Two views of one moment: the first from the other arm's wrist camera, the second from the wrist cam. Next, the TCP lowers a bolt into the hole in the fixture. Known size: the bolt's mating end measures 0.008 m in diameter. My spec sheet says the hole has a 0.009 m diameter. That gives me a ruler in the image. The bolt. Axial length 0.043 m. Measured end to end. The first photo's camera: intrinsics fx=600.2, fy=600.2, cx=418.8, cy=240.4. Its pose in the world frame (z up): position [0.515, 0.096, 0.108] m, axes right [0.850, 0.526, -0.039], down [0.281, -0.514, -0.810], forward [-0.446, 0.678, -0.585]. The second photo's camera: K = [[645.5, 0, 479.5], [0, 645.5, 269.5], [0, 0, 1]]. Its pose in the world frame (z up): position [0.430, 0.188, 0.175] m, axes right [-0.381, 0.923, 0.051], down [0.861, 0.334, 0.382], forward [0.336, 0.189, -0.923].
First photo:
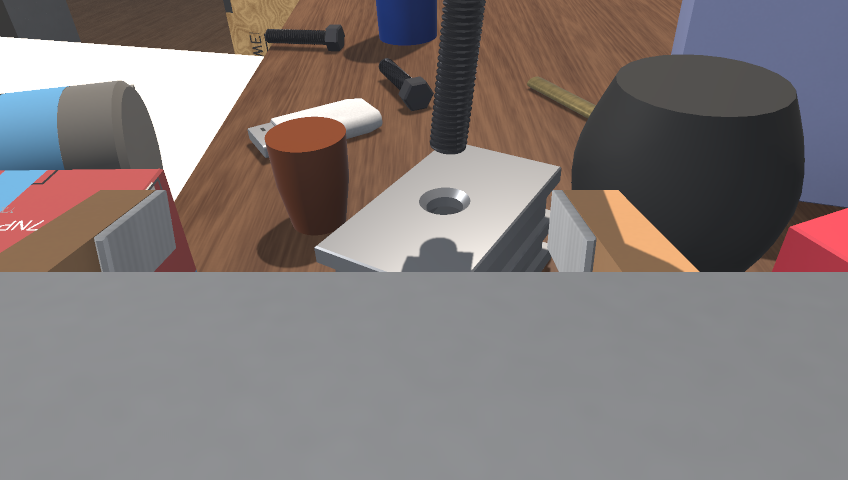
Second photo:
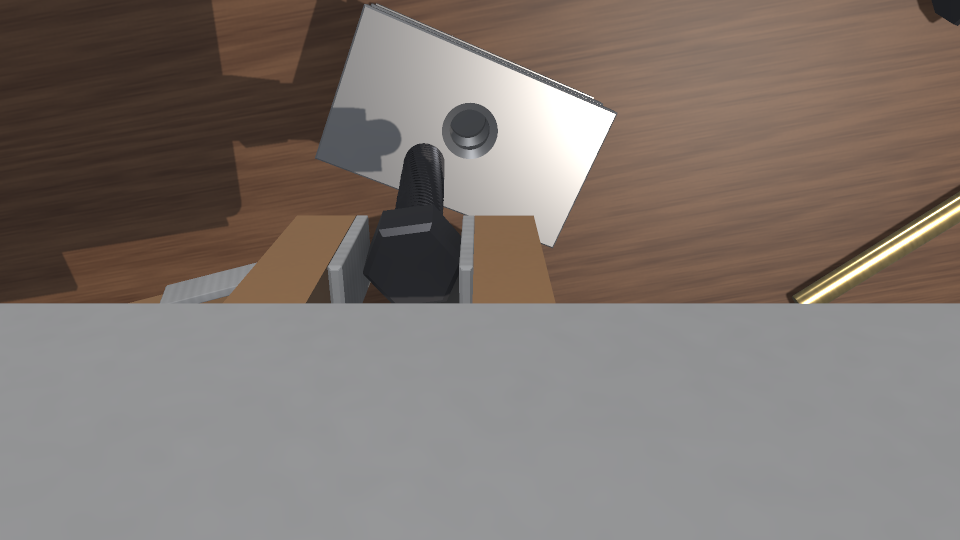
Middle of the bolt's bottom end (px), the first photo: [447, 146]
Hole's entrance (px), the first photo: [444, 200]
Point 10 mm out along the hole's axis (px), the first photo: [444, 164]
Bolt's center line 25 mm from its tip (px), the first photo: [461, 26]
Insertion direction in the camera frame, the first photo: [0.04, 0.81, 0.58]
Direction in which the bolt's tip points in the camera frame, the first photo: [-0.07, 0.79, 0.61]
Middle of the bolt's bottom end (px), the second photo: [424, 161]
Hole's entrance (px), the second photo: [469, 131]
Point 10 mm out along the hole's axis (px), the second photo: [471, 140]
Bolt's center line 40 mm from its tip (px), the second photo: [414, 257]
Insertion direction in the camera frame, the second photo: [-0.05, -0.38, 0.92]
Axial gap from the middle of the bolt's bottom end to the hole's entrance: 20 mm
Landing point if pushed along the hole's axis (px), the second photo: [426, 141]
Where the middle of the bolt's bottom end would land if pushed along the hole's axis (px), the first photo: [448, 223]
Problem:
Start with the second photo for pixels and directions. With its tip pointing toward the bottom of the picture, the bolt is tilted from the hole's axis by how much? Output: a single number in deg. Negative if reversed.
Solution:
-6.5
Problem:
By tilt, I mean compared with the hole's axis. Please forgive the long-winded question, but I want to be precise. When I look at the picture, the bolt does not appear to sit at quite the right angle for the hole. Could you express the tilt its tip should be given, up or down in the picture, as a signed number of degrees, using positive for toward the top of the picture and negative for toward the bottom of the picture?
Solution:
-6.5°
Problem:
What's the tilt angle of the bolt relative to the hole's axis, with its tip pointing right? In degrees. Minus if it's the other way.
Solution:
0.5
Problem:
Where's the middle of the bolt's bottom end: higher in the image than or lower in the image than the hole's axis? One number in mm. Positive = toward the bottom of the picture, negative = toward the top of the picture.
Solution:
2
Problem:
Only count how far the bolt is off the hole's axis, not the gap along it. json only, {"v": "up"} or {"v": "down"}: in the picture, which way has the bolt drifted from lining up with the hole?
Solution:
{"v": "down"}
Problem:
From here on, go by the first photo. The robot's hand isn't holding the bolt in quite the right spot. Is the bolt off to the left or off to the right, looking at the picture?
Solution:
It's off to the right.
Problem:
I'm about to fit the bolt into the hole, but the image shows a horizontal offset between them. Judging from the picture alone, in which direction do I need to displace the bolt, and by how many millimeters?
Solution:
Left, 1 mm.
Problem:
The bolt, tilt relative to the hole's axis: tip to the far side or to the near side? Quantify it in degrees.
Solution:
Far side, 1.4°
